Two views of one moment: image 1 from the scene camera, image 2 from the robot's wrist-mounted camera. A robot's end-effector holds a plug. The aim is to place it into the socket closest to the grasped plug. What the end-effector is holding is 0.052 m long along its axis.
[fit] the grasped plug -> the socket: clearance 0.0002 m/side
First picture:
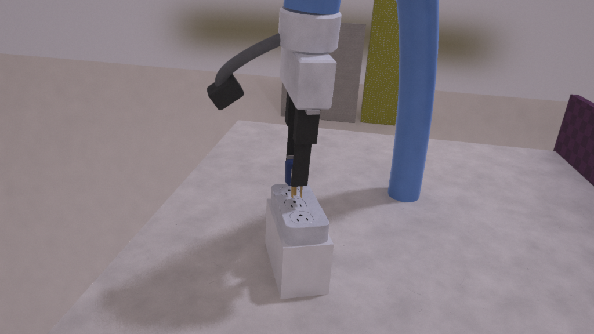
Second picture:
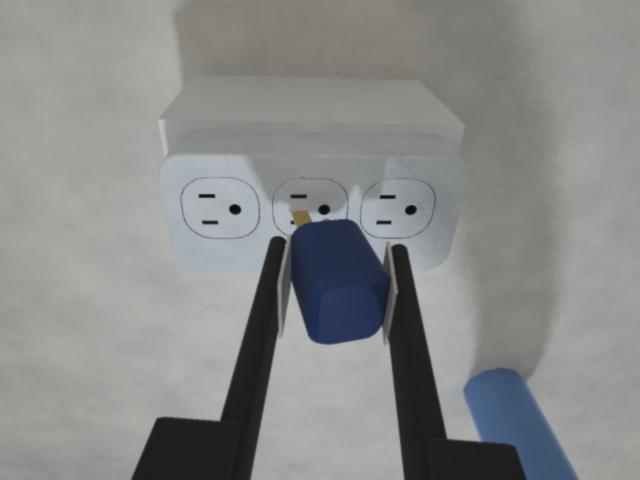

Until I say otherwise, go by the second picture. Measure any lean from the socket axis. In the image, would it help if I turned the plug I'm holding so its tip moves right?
Yes
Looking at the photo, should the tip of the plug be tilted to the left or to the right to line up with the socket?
To the right.
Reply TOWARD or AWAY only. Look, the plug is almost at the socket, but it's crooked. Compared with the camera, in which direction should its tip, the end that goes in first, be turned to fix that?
AWAY
